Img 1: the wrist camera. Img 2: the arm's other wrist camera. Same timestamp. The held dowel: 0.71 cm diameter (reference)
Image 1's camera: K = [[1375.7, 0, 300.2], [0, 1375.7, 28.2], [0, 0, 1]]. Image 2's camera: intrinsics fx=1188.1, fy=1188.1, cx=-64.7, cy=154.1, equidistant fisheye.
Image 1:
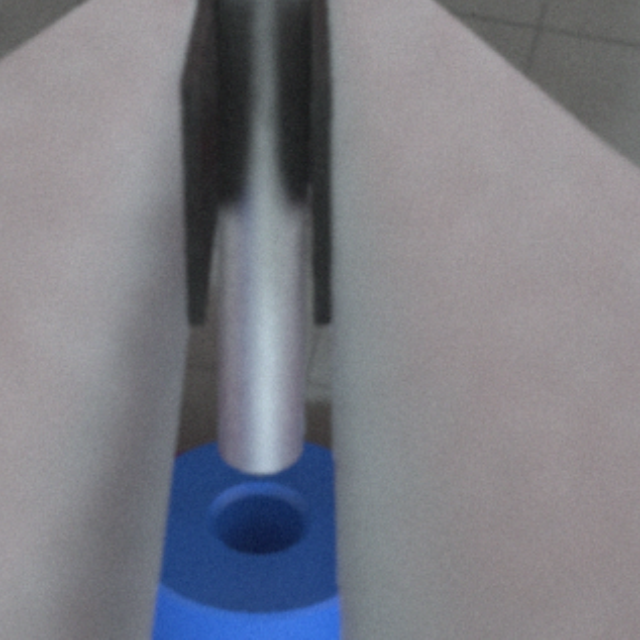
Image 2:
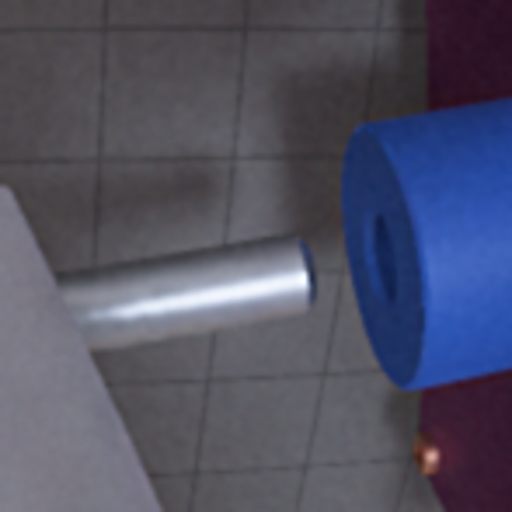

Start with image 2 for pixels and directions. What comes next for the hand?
It's lined up and straight, so slide it straight in.
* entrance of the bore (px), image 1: (260, 517)
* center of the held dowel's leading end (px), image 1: (260, 456)
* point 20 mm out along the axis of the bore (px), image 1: (261, 314)
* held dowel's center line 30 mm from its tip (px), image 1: (264, 129)
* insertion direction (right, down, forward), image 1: [-0.02, 0.94, 0.35]
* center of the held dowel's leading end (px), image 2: (309, 271)
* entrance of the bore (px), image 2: (379, 258)
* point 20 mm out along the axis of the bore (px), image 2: (150, 300)
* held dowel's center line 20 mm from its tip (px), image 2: (75, 312)
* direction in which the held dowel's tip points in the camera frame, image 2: [0.98, -0.16, -0.08]
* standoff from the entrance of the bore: 6.3 mm
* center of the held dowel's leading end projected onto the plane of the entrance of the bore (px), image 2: (379, 258)
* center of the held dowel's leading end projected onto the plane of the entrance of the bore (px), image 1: (259, 517)
